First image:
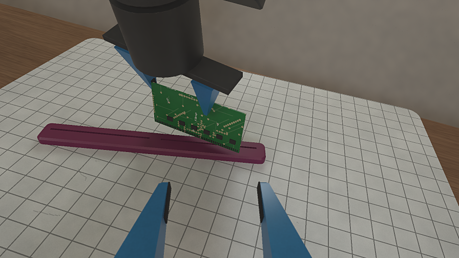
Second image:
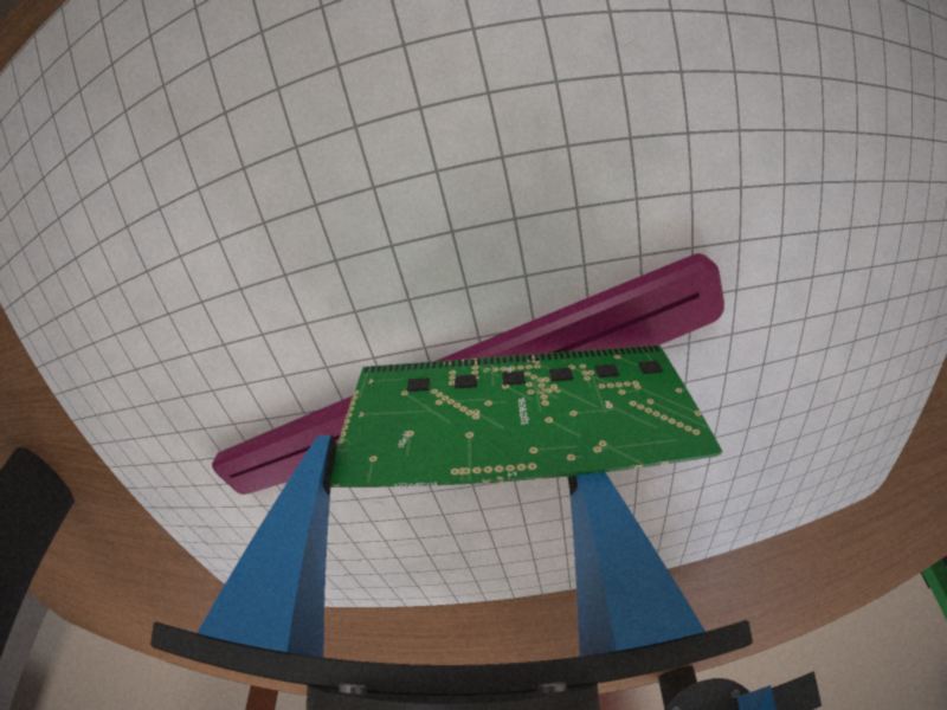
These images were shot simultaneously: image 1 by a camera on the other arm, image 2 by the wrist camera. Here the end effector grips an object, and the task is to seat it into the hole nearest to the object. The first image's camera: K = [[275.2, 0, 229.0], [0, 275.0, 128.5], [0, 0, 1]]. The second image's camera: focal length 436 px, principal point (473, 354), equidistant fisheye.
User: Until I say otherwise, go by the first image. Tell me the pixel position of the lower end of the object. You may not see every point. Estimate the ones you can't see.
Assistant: (195, 136)
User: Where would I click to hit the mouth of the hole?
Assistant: (209, 143)
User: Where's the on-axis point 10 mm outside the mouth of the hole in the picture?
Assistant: (209, 136)
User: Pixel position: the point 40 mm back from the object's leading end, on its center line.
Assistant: (196, 105)
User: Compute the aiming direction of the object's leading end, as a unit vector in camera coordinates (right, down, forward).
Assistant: [-0.10, 0.75, 0.65]
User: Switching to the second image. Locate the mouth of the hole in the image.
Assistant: (563, 350)
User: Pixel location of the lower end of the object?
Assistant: (514, 357)
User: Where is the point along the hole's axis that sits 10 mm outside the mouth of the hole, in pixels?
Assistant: (568, 368)
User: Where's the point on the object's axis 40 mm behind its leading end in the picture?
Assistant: (527, 449)
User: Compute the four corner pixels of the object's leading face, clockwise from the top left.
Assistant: (370, 365), (652, 345), (652, 349), (371, 369)
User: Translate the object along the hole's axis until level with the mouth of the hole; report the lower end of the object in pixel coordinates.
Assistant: (513, 352)
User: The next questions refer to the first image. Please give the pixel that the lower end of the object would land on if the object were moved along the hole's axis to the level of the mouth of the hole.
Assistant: (195, 138)
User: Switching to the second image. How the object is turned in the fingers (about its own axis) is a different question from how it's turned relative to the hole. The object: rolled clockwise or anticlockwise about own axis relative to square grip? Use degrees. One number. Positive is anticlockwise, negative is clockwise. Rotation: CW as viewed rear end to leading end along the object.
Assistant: 6.8
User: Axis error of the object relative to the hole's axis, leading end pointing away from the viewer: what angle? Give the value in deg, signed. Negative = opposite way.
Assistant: 0.0
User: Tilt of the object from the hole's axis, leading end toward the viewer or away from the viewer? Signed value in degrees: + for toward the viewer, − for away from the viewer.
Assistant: 0.0
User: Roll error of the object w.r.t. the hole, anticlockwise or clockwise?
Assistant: Clockwise
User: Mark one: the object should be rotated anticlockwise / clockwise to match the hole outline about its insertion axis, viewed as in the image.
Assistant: anticlockwise
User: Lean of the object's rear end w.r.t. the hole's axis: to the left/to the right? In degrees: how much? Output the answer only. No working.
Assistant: 0.0 deg
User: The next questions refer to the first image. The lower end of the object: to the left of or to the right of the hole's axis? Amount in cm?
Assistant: Left, 1.45 cm
